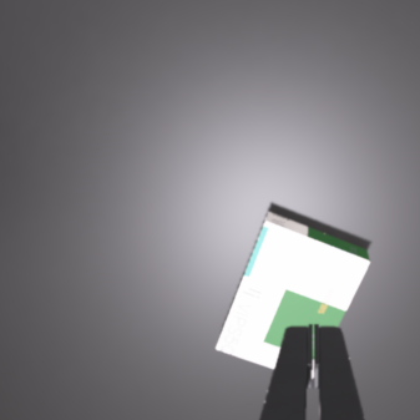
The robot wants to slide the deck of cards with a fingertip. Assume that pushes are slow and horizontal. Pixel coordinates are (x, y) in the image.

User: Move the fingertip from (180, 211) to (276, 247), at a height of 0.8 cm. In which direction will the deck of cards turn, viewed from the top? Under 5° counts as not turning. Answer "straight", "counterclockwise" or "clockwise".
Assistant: clockwise
